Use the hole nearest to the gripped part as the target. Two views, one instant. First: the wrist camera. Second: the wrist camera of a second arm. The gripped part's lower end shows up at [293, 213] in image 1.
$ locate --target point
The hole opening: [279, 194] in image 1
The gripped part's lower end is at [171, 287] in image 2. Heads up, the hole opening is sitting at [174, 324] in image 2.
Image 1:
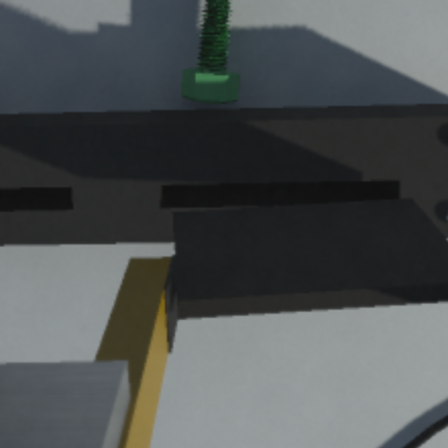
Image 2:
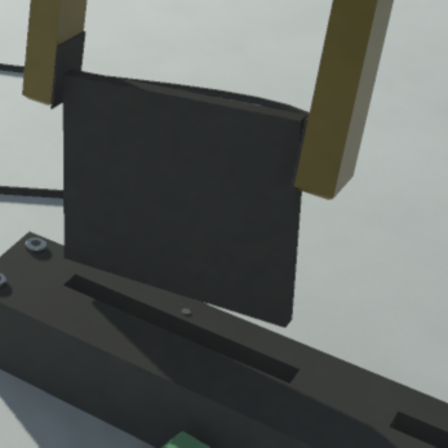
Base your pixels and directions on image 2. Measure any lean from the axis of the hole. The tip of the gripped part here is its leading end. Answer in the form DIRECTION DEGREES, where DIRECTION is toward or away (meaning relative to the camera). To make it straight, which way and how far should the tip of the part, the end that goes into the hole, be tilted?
away 6
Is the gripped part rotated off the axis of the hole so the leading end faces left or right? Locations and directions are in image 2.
Right
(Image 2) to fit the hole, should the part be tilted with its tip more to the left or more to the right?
left
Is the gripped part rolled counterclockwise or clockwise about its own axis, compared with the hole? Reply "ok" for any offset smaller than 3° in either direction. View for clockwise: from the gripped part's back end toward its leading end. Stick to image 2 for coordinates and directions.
ok
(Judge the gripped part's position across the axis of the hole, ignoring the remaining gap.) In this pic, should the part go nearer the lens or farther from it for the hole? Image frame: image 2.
Nearer
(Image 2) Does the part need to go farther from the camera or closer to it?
Closer to the camera, by 3.5 mm.
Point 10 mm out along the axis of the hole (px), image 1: [280, 204]
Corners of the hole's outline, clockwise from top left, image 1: [158, 185], [400, 180], [399, 203], [160, 208]
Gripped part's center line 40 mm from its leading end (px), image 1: [322, 279]
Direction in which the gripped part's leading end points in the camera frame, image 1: [-0.07, -0.33, 0.94]
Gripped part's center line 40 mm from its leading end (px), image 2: [176, 133]
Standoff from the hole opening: 8.0 mm
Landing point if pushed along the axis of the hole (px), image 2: [168, 314]
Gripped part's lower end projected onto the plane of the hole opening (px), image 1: [291, 204]
